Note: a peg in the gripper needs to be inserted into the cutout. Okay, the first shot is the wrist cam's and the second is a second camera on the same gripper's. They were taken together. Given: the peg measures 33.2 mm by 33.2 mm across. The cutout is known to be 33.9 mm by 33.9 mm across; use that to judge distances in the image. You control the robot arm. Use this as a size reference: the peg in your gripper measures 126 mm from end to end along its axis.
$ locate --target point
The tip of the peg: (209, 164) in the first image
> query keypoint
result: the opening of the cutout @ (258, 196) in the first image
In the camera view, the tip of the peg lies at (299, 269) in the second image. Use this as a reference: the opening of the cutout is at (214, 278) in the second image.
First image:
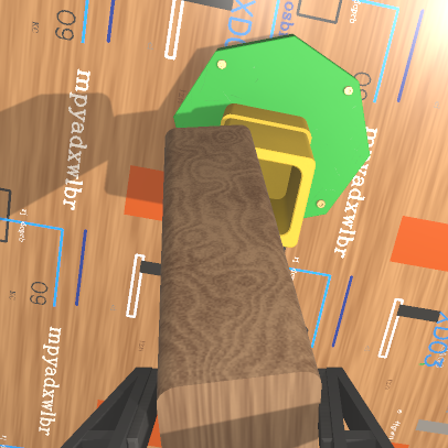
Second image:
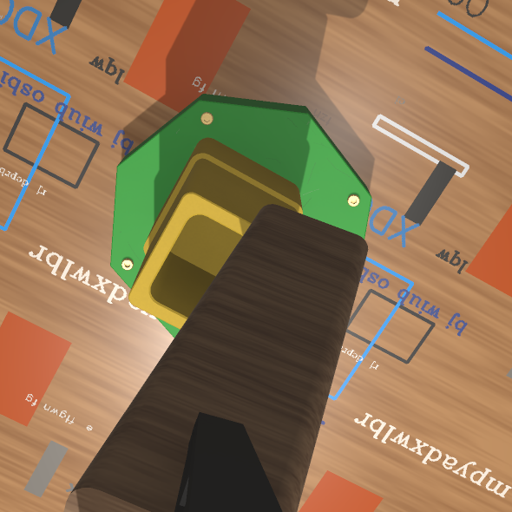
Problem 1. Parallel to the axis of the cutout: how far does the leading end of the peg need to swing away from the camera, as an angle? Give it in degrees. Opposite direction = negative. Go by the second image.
+5
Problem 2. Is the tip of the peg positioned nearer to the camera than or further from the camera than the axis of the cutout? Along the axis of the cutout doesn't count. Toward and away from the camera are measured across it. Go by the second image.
nearer
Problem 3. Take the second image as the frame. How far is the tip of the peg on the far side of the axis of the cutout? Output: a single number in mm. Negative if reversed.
-12.3
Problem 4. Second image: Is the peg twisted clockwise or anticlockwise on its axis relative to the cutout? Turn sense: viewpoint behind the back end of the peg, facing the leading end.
anticlockwise
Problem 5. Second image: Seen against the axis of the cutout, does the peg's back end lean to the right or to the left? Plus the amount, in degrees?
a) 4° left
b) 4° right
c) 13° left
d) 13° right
c
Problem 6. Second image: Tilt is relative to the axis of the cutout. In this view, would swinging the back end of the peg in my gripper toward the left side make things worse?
Yes
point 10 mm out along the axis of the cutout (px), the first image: (258, 204)
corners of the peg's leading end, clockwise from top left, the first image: (164, 128), (250, 124), (251, 197), (170, 203)
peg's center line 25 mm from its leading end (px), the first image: (213, 196)
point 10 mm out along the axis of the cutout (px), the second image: (213, 289)
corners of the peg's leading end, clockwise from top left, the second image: (263, 199), (372, 240), (334, 335), (231, 295)
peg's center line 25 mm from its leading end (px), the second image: (282, 306)
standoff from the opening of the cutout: 22.3 mm
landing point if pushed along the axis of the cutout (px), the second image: (296, 245)
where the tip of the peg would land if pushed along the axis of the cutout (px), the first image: (214, 150)
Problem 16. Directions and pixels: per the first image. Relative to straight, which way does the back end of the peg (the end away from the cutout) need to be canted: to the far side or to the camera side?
Camera side
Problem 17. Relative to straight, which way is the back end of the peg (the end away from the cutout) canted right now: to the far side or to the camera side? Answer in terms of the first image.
Far side
